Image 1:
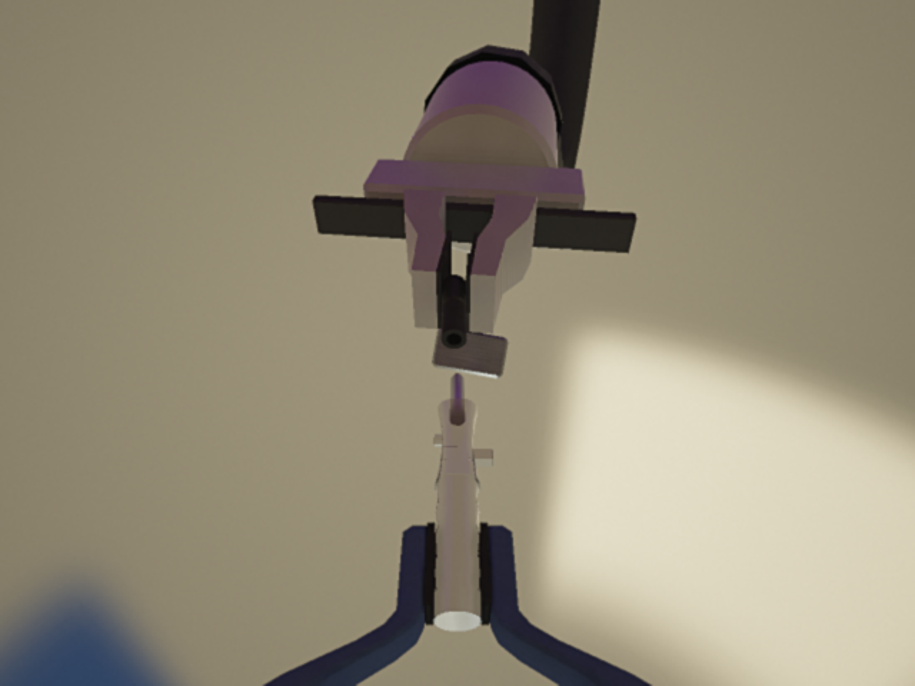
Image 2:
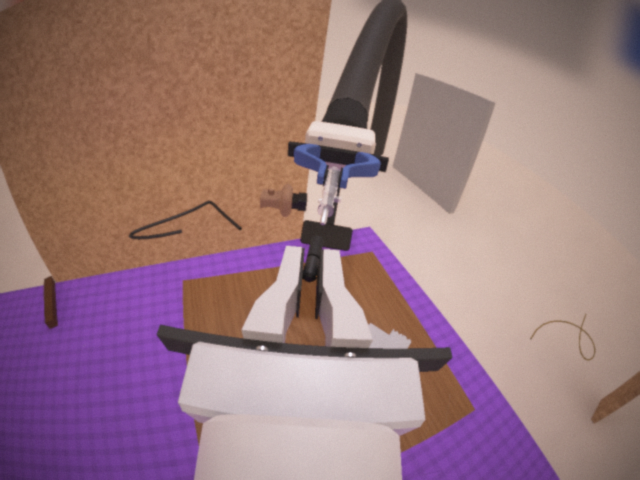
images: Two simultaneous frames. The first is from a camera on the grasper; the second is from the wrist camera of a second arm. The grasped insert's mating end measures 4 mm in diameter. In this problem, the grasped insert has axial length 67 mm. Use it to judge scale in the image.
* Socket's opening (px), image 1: (454, 339)
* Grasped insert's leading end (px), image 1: (457, 375)
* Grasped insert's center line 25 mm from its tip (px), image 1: (457, 445)
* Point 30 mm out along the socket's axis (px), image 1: (453, 415)
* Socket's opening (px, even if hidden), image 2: (317, 240)
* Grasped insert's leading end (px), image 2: (322, 223)
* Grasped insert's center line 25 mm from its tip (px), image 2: (327, 200)
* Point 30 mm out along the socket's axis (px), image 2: (324, 210)
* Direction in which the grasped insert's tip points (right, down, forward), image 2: [-0.15, 0.66, -0.73]
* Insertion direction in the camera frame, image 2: [-0.15, 0.67, -0.73]
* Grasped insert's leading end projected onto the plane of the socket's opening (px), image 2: (319, 235)
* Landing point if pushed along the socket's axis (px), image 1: (457, 349)

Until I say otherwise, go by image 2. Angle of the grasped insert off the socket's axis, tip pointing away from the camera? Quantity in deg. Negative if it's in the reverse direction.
0

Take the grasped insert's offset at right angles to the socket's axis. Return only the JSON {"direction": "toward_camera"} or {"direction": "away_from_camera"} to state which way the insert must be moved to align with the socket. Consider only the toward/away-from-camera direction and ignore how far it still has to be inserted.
{"direction": "away_from_camera"}

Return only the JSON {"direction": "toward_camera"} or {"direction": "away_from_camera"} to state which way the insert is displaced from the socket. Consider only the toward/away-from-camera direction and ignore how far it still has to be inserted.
{"direction": "toward_camera"}

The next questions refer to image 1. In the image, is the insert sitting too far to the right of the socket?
Yes

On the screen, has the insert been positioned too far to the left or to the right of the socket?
It has been positioned too far to the right.
